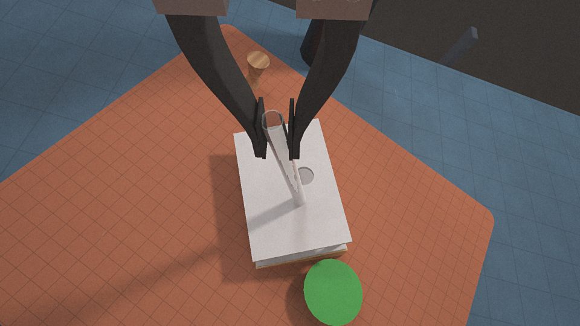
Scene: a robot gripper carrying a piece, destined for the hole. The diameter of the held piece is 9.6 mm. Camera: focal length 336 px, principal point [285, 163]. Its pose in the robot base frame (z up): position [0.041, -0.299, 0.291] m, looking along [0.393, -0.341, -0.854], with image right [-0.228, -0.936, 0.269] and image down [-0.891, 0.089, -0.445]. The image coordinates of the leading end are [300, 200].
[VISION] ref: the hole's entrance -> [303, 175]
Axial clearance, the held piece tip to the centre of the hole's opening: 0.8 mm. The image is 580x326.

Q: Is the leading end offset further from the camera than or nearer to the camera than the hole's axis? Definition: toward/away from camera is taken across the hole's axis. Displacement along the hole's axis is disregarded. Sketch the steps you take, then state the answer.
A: Leading end at [300, 200], hole at [303, 175]
Gap along the axis ≈ 0.8 mm
Pushed straight in, it lands at [300, 200]
Its miss has a component of 24.8 px nearer to the camera
Scale that way ≈ 1.13 px/mm
Offset = 24.8 / 1.13 = 21.9 mm
Final answer: Nearer

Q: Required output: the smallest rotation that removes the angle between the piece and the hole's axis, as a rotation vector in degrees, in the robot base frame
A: [7, 4, -1]

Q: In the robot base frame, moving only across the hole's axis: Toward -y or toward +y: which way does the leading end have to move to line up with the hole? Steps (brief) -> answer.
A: Move to the right ≈ 1.9 mm, along [-0.31, -0.91, 0.28]
Move further from the camera ≈ 21.9 mm, along [0.95, -0.30, 0.08]
y: 1.9 × -0.91 + 21.9 × -0.3 = -8.3 mm
Final answer: -y

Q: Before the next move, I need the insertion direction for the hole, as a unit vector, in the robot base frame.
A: [-0.01, -0.30, -0.96]

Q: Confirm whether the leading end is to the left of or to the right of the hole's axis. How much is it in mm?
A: Left, 1.9 mm

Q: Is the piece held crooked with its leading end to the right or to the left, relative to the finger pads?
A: Right

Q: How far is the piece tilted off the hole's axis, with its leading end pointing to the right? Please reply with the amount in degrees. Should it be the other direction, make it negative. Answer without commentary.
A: 5

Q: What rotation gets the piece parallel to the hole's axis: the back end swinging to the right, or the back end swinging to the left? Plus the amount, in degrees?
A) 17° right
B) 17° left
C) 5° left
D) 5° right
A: D

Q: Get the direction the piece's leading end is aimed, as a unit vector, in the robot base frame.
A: [0.06, -0.40, -0.91]

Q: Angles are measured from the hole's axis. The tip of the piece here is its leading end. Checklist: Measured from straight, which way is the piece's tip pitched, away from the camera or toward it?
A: The tip is pitched 6° away from the camera.

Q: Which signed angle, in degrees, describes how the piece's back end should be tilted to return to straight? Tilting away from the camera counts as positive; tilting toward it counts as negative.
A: +6°
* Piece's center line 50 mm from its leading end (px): [294, 184]
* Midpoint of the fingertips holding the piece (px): [278, 147]
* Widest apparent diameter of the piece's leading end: 12 px
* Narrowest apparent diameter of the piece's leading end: 11 px
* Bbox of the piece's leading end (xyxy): [294, 194, 305, 205]
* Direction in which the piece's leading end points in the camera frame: [0.12, 0.32, 0.94]
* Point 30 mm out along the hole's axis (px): [305, 160]
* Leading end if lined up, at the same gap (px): [304, 175]
